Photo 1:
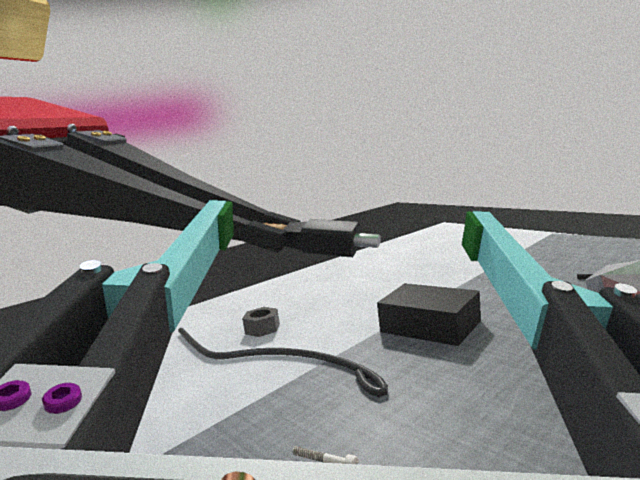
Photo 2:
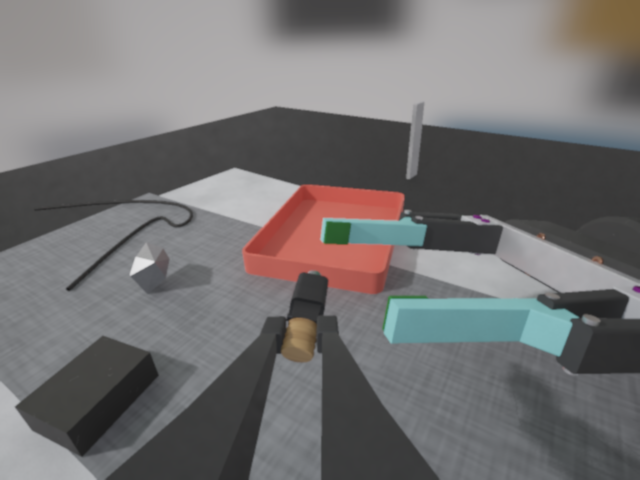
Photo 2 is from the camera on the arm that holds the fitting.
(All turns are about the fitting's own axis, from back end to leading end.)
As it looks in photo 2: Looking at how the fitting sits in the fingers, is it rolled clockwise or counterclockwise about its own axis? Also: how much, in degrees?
11° clockwise
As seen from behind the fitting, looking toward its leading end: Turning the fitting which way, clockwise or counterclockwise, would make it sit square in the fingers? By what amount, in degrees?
11° counterclockwise
